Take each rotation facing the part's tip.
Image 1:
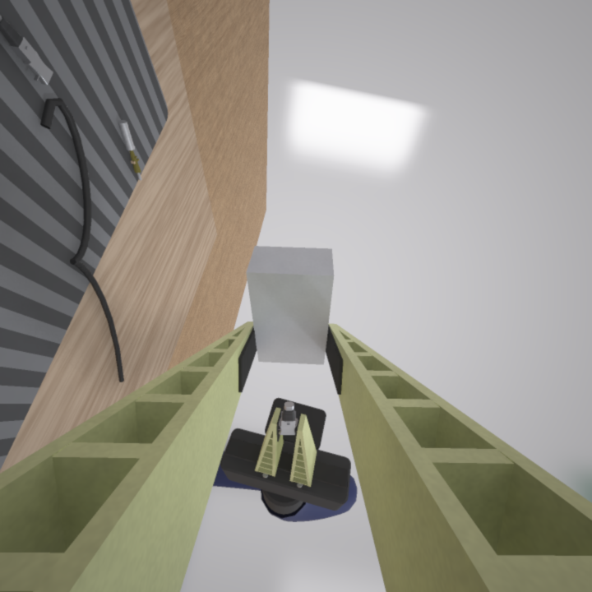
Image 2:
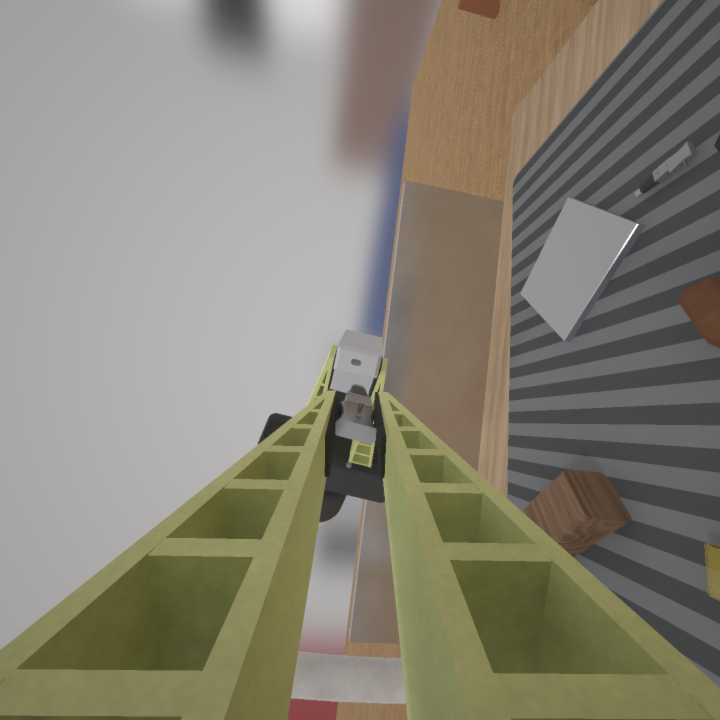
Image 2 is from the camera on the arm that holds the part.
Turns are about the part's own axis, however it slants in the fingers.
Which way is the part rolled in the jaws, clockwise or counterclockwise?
counterclockwise

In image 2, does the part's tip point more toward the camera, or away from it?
away

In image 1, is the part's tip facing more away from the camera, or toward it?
toward
